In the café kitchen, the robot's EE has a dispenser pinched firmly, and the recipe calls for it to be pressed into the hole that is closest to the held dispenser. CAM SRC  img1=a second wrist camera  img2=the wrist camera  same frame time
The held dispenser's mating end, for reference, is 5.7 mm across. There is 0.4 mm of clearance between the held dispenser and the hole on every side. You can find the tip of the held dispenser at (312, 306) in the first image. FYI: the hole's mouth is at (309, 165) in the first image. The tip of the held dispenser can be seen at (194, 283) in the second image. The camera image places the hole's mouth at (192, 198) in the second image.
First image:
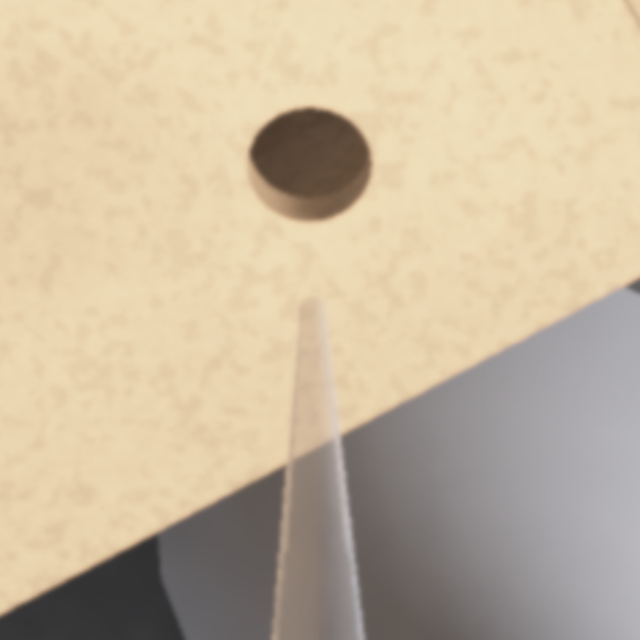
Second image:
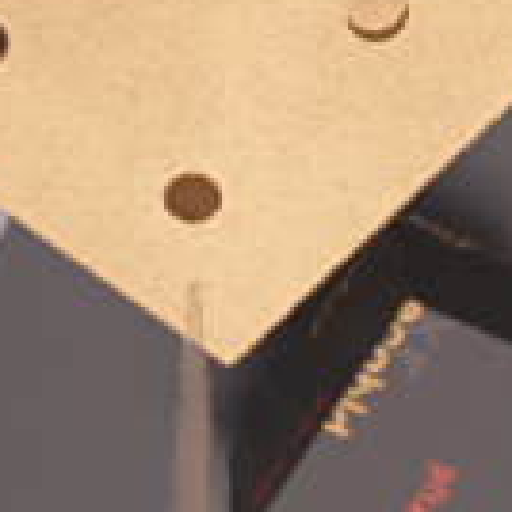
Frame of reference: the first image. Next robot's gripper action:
It's lined up and straight, so push it straight in.
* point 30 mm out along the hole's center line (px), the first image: (314, 447)
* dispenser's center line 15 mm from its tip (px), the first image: (314, 462)
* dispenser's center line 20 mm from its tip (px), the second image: (194, 409)
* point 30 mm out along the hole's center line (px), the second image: (192, 364)
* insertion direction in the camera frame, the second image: [0.00, -0.46, 0.89]
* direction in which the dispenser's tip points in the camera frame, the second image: [0.00, -0.46, 0.89]
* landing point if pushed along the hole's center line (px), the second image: (194, 197)
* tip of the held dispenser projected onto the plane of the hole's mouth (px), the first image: (309, 161)
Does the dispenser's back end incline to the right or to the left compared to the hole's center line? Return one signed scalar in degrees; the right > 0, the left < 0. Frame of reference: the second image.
0
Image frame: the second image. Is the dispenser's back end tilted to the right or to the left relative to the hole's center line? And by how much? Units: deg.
0°
